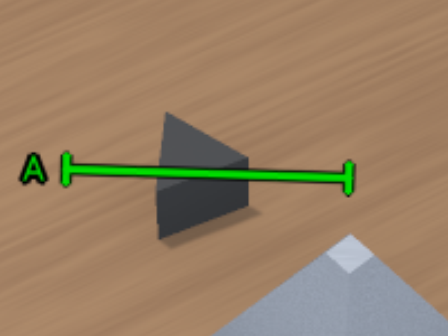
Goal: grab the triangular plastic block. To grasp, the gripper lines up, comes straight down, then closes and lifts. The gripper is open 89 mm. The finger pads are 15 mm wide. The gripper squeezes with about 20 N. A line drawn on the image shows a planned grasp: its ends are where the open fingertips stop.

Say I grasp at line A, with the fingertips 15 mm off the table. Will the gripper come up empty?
No
